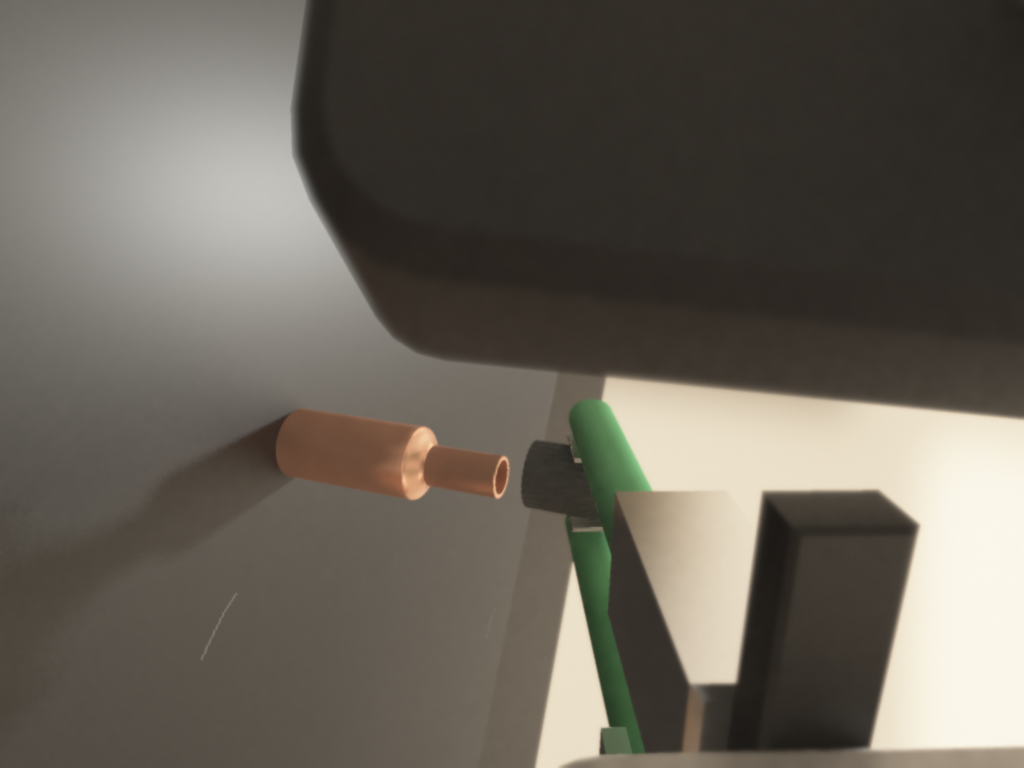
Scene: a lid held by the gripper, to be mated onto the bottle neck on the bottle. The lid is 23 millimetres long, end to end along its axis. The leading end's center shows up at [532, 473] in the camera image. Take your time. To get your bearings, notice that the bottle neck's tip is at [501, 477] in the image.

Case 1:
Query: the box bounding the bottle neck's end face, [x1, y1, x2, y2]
[493, 456, 509, 498]

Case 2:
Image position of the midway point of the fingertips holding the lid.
[587, 467]

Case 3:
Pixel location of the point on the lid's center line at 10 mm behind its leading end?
[572, 480]

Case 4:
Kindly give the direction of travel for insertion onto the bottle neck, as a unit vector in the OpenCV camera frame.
[-0.94, -0.11, 0.32]

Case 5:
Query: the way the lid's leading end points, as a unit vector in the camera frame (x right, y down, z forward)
[-0.94, -0.11, 0.32]

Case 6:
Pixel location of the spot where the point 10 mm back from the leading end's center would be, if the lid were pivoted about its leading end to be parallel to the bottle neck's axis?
[572, 480]

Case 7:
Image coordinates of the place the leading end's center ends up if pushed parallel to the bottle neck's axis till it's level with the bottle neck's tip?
[508, 469]

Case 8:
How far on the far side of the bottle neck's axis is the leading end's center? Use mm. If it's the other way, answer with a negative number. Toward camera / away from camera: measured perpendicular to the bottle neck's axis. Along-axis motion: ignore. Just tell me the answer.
4.0

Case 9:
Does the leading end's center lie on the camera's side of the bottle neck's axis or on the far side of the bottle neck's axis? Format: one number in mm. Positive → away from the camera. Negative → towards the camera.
4.0
